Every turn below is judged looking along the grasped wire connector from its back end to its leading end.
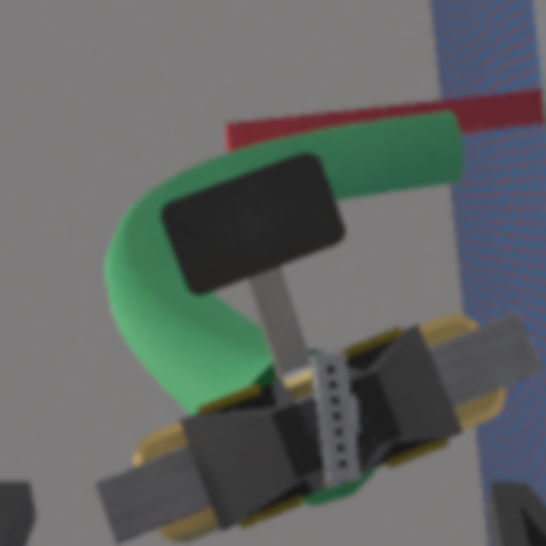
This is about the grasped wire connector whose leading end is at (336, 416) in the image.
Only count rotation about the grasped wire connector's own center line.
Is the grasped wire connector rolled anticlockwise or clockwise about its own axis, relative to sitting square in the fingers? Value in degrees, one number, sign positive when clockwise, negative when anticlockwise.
-15
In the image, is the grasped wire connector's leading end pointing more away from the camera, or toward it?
toward
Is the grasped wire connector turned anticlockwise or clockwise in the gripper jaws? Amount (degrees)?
anticlockwise, 15°
